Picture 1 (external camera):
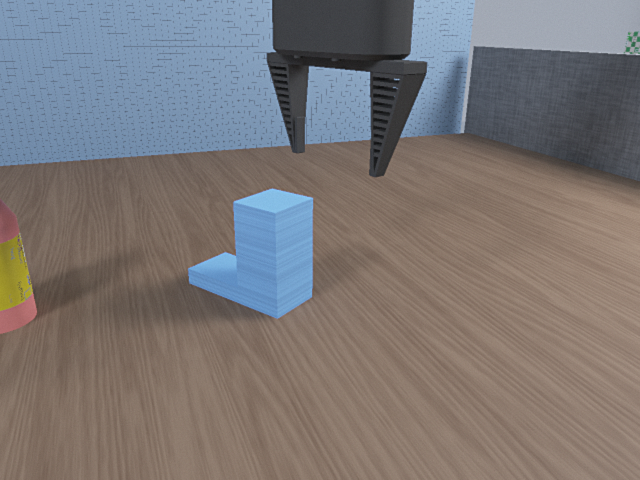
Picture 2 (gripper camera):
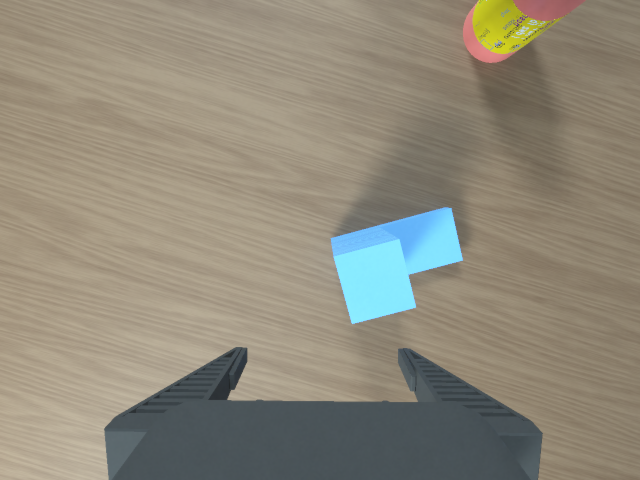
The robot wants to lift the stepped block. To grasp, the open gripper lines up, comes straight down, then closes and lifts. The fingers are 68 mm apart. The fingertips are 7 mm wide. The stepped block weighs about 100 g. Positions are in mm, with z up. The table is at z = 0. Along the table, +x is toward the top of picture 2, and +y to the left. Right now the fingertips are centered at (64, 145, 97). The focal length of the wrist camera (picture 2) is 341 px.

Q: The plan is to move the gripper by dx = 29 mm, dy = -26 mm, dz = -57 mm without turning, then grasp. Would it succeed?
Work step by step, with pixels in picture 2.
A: Open fingertips: (309, 264) and (422, 265)
Their height above the table: 40 mm
Way in: clear.
The fingers overlap it by 31 mm from their tips.
Width at the pads: 36 mm
Once gripped, the pads press on it about 15° from head-on.
Weight: about 100 g
Center of mass: (377, 262), 10 mm horizontally from the middle of where it's gripped
The pads can hold that.
Answer: Yes.

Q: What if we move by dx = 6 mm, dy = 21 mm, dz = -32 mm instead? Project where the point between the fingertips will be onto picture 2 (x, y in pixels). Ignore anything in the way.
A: (283, 315)

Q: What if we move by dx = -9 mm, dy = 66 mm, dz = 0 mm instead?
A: (179, 373)

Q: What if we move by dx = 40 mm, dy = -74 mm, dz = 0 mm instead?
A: (493, 268)

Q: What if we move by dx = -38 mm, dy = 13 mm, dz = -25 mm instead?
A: (298, 399)

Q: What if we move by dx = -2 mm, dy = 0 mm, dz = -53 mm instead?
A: (322, 316)

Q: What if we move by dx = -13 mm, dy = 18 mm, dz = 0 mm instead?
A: (282, 381)

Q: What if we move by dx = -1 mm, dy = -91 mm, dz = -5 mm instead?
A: (517, 351)
